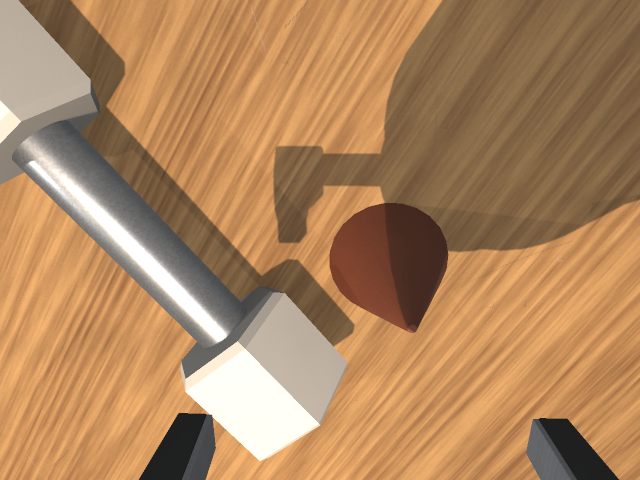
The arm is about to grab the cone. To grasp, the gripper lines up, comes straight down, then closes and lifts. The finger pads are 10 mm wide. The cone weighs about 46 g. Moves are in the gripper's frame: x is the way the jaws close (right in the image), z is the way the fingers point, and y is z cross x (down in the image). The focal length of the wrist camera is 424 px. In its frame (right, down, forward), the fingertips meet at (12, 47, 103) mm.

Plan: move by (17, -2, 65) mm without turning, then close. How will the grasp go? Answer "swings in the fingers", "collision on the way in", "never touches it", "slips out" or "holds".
holds
